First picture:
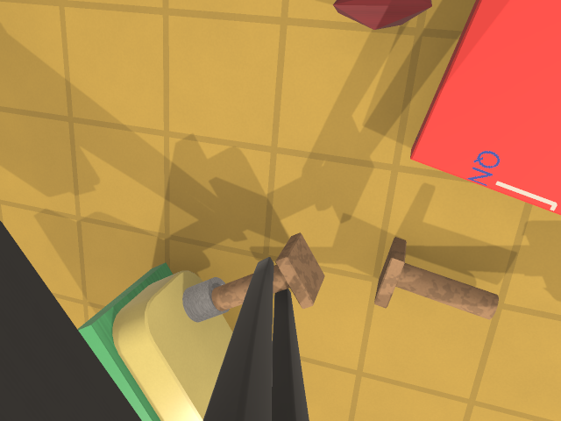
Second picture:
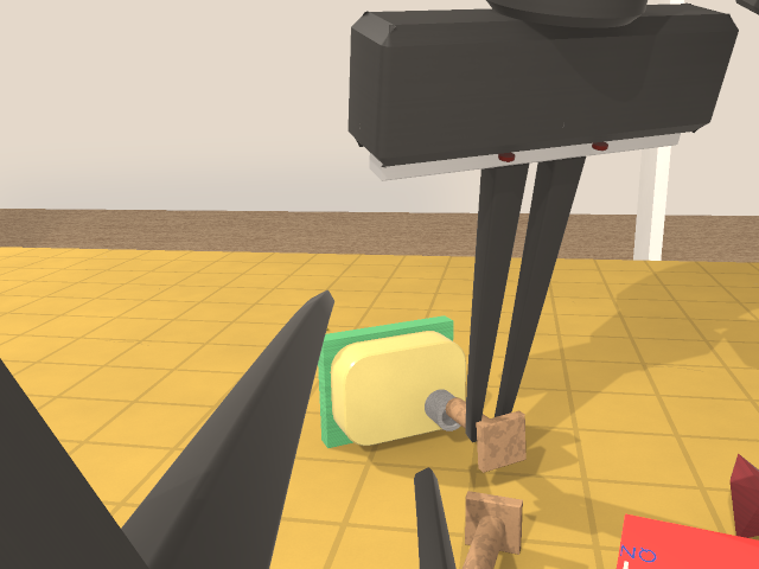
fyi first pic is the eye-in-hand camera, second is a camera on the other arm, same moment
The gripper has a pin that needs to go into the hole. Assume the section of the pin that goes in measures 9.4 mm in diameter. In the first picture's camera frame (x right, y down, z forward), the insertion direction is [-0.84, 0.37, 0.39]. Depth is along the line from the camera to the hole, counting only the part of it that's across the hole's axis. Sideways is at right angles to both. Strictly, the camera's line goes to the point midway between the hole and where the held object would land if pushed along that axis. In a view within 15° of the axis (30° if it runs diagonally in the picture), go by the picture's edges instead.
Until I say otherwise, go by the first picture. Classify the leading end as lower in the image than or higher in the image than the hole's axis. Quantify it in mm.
1.5 mm lower
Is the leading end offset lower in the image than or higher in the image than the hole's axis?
lower
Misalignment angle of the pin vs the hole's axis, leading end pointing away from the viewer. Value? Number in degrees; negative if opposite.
2
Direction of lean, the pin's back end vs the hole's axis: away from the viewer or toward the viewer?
toward
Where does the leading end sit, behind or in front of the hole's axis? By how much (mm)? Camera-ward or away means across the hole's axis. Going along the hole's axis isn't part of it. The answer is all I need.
4.6 mm in front
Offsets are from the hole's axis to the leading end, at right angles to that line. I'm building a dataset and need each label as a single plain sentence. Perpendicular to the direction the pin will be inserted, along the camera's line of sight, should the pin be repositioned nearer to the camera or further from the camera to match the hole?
It should be repositioned further from the camera.
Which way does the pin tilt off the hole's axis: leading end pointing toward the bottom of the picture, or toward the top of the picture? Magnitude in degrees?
1° up
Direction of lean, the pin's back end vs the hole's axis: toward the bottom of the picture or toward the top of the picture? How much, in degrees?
1° down
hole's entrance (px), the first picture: [220, 294]
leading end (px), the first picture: [219, 299]
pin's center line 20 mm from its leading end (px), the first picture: [261, 283]
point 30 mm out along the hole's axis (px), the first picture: [283, 270]
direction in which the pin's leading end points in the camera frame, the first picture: [-0.83, 0.36, 0.43]
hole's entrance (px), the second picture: [452, 415]
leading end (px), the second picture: [455, 407]
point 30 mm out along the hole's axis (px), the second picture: [488, 445]
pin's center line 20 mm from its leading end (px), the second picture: [478, 424]
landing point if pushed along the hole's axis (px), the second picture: [452, 405]
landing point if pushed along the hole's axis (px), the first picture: [215, 300]
